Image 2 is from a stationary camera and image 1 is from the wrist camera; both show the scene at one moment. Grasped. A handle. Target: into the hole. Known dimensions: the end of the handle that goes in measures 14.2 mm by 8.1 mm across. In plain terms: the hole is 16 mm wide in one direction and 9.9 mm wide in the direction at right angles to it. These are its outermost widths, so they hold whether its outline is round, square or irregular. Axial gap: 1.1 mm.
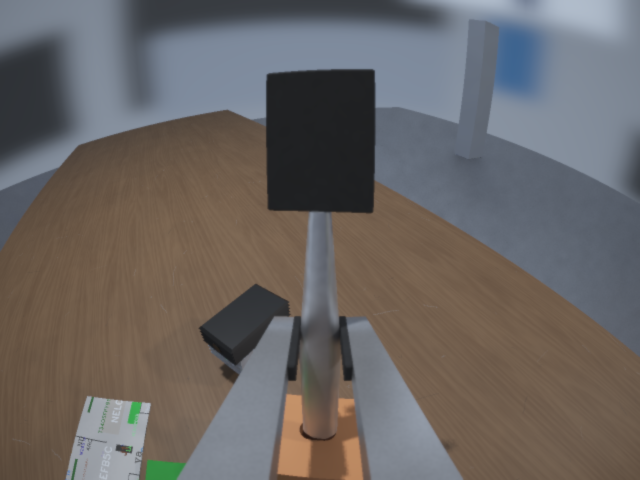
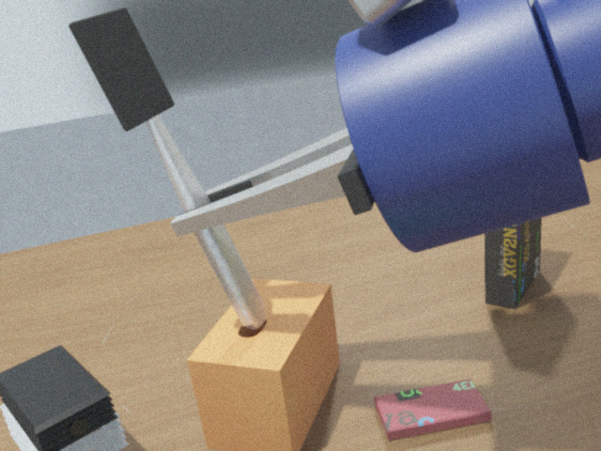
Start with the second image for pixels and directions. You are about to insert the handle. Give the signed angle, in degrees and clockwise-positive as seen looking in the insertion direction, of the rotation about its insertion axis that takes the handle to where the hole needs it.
-4°
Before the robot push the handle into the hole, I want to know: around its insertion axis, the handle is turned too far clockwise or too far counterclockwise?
Too far clockwise
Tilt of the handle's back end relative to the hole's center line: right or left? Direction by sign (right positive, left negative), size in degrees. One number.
-16
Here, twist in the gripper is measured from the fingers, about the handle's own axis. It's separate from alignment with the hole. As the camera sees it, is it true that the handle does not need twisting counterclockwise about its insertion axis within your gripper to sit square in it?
No
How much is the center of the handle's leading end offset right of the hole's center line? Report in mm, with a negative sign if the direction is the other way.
2.6
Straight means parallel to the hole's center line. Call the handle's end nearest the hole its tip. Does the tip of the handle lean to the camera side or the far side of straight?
It leans to the camera side, by 7°.
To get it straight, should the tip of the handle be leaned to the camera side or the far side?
Lean it 7° to the far side.
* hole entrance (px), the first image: (317, 430)
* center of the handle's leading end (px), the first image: (319, 434)
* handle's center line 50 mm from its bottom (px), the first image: (319, 342)
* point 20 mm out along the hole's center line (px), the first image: (317, 412)
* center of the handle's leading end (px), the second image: (258, 323)
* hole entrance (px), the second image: (252, 327)
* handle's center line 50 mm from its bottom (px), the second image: (204, 219)
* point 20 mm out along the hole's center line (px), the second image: (245, 285)
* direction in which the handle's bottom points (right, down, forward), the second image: [0.41, 0.87, 0.29]
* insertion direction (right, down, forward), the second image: [0.12, 0.91, 0.39]
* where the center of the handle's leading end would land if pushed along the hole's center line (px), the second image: (258, 326)
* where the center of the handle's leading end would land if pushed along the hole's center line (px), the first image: (319, 435)
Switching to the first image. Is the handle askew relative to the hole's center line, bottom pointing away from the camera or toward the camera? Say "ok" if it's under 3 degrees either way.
toward
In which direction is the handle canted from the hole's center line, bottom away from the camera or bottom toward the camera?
toward
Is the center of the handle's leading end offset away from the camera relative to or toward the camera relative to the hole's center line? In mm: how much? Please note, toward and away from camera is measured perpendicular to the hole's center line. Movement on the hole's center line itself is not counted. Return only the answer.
toward, 2.4 mm
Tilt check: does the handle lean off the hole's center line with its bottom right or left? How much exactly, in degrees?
0 degrees
